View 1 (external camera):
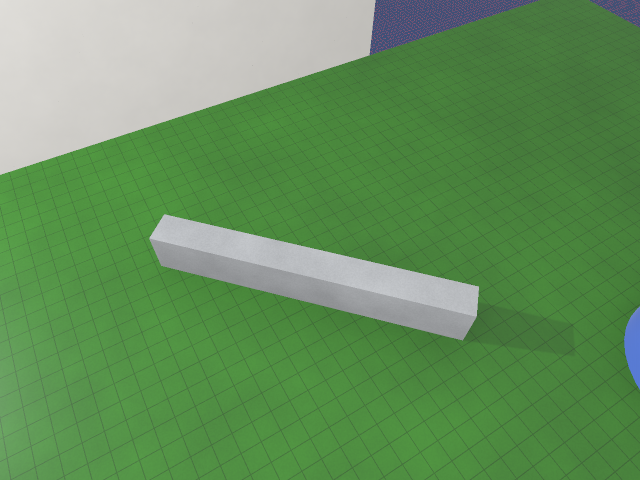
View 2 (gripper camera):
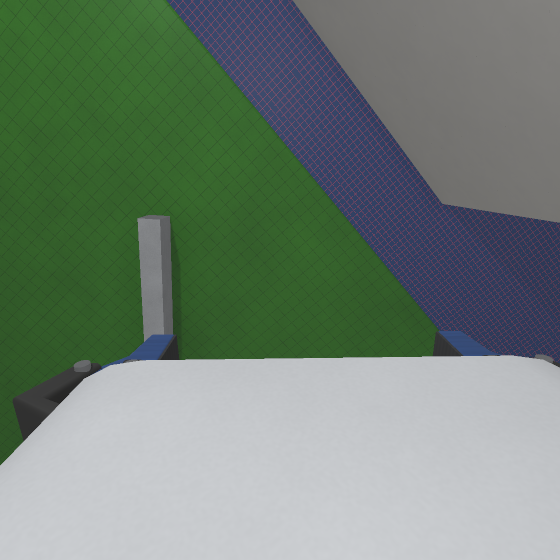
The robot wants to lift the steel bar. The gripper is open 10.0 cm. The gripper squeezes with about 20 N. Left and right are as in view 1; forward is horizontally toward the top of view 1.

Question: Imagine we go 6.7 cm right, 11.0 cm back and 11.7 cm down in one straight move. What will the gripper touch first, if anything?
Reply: Nothing
